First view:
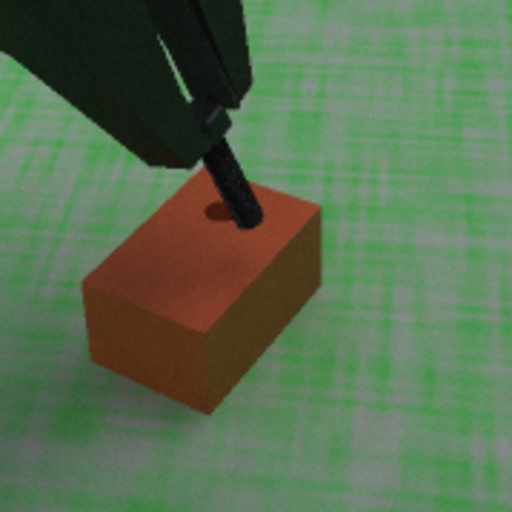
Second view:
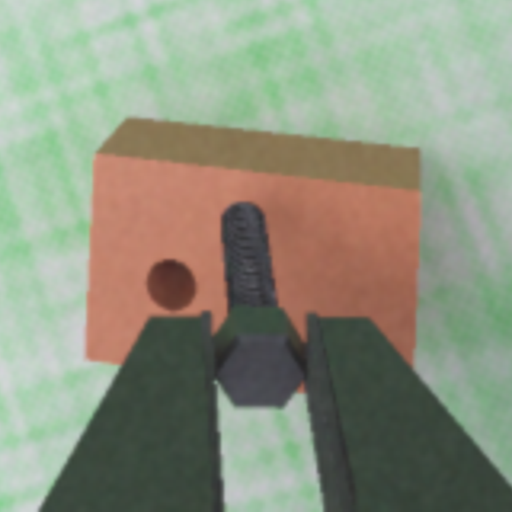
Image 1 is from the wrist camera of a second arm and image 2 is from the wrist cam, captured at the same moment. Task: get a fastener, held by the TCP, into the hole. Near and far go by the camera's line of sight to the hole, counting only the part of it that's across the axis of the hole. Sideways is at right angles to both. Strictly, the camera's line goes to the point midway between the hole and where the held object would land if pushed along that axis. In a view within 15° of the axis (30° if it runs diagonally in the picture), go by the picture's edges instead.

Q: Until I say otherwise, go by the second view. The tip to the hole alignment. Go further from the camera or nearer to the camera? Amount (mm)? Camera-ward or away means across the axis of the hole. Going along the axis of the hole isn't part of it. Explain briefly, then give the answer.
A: The second view: tip at [242, 219], hole at [171, 285]
The first view: tip at [250, 220], hole at [221, 211]
Let g be the gap along the axis, d the offset away from the second view's camera, and s the offset to the right in the second view
s ≈ 3.3 mm
In the second view it looks -7.5 mm out along the axis: 0.4 g + 0.92 d - 0.03 s = -7.5
In the first view it looks -1.2 mm out along the axis: 0.79 g + 0.5 d - 0.35 s = -1.2
Solving: g = 6.9 mm, d = -11.1 mm
Final answer: 11.1 mm further
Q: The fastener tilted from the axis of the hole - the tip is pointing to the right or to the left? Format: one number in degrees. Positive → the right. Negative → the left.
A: -17
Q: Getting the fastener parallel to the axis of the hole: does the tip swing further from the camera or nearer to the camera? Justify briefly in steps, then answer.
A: Tip at [242, 219]
10 mm back along its center line: [251, 298]
If it were straight, that would be at [226, 262]
The difference has a component of 22.8 px further from the camera
At about 12.64 px/mm, that's 22.8 / 12.64 = 1.8 mm
Its back end leans asin(1.8 / 10) = 10° that way, so its tip points nearer to the camera
Final answer: further
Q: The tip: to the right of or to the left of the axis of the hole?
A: right
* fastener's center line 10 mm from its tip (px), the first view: [220, 162]
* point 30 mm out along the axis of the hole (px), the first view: [212, 21]
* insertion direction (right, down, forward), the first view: [0.11, 0.85, 0.52]
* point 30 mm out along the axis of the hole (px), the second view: [89, 451]
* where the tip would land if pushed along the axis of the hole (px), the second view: [252, 195]
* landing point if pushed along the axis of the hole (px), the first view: [251, 261]
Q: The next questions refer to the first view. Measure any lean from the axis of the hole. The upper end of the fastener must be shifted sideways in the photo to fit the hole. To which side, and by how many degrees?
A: Right, 20°
